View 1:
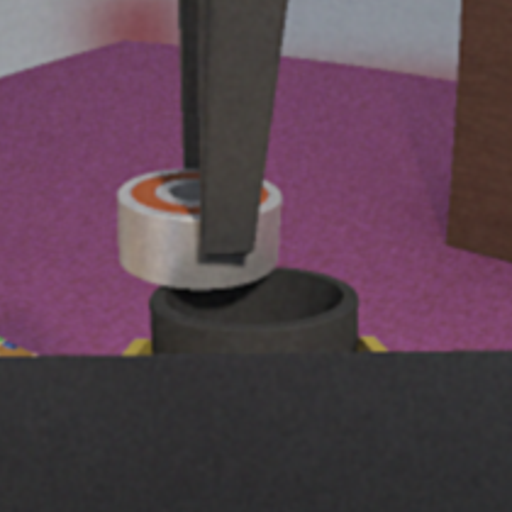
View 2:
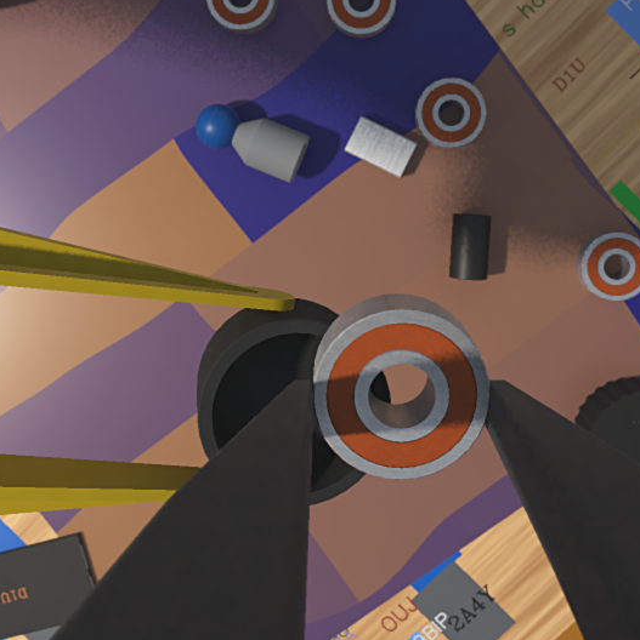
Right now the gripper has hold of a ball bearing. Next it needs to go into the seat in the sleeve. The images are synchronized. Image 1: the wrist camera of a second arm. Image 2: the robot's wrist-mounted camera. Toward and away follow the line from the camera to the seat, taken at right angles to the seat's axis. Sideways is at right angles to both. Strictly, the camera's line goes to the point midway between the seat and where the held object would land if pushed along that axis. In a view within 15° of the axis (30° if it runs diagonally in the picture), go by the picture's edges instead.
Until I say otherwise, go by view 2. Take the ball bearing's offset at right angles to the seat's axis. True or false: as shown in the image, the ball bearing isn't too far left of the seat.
True
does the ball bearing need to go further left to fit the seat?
yes
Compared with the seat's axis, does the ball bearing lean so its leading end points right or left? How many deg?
8° right
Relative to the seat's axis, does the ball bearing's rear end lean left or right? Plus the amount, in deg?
8° left
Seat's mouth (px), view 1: [253, 293]
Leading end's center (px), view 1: [198, 255]
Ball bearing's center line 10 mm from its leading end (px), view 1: [199, 209]
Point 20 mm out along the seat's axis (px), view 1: [252, 186]
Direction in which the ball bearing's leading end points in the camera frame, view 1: [-0.04, 0.88, 0.48]
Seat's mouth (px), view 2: [296, 414]
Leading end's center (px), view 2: [396, 374]
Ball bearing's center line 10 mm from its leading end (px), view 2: [400, 390]
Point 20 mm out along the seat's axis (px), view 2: [308, 449]
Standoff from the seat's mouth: 2.7 mm
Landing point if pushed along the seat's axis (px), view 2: [393, 370]
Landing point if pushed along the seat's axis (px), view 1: [198, 268]
